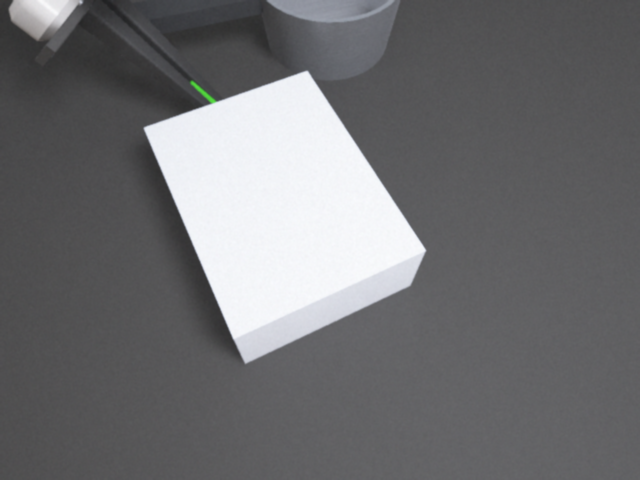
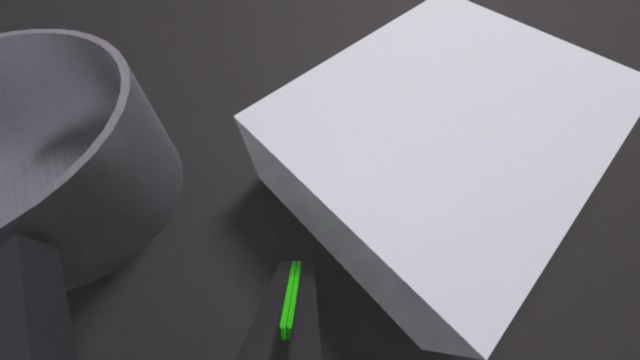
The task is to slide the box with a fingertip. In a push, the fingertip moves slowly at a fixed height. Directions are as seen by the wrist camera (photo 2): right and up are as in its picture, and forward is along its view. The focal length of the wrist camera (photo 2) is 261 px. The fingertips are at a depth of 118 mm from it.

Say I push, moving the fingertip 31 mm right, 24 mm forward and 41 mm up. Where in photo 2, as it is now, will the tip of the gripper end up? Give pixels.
[358, 176]

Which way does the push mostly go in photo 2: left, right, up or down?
up

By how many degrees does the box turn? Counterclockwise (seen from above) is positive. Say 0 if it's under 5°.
-7

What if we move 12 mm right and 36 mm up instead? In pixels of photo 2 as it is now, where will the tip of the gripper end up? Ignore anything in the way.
[323, 185]

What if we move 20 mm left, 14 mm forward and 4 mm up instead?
[259, 248]

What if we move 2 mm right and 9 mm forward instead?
[302, 259]

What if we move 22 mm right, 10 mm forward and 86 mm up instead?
[342, 84]

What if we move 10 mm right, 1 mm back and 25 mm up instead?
[319, 211]
